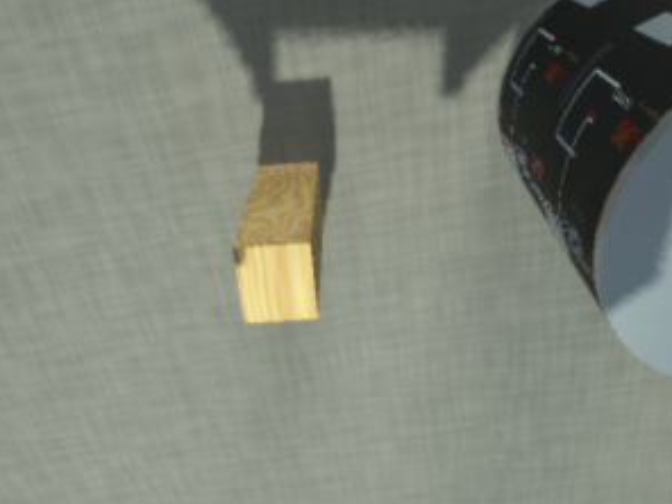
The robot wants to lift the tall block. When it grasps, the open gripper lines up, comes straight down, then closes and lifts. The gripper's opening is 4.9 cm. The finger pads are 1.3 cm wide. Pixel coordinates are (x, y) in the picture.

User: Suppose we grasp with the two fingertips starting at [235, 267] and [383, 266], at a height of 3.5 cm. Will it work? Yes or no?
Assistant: Yes
